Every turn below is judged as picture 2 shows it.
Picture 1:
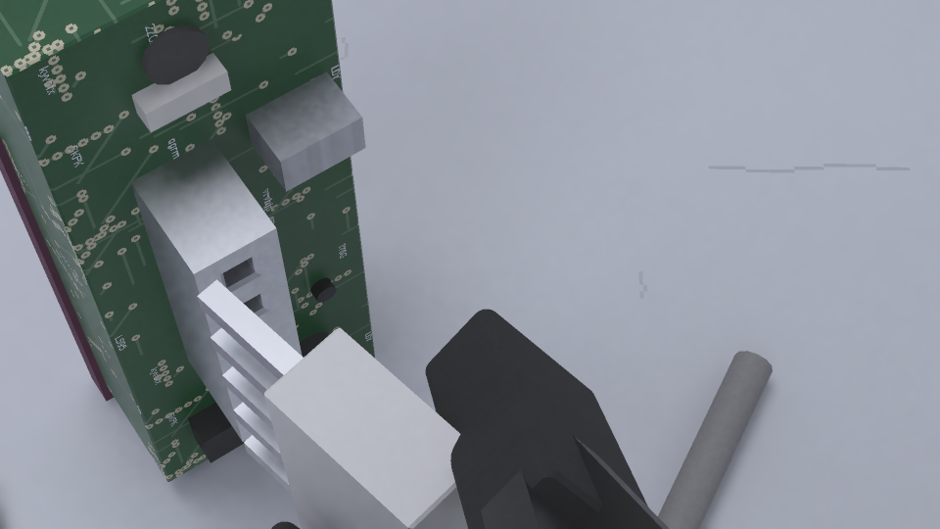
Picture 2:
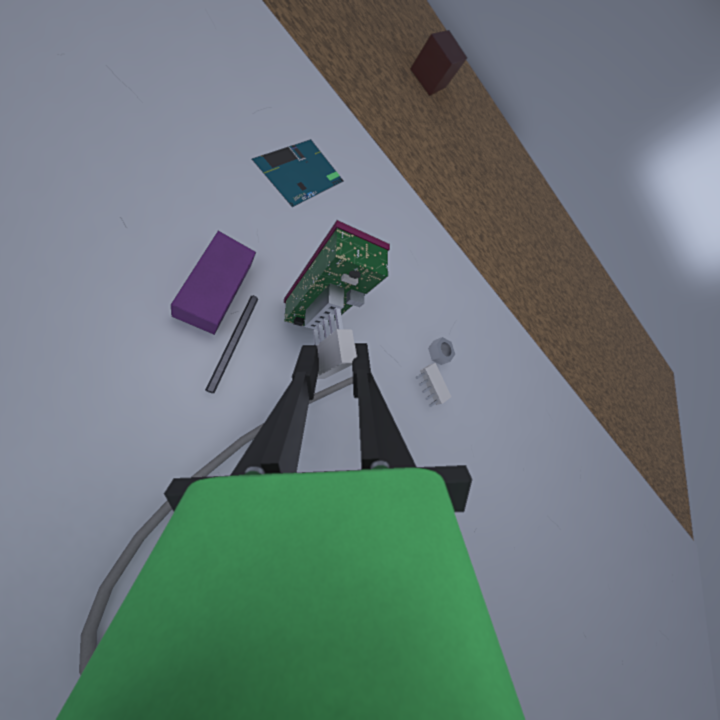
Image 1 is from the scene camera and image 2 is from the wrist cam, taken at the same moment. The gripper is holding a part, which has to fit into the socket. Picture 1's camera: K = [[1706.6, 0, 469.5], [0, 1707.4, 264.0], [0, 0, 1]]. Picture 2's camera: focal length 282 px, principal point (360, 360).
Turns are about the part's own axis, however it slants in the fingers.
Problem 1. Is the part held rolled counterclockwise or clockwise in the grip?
clockwise
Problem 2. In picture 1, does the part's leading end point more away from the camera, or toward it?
away
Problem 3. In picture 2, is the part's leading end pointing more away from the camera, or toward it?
away
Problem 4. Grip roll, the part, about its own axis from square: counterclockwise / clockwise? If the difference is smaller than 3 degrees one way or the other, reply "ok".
clockwise
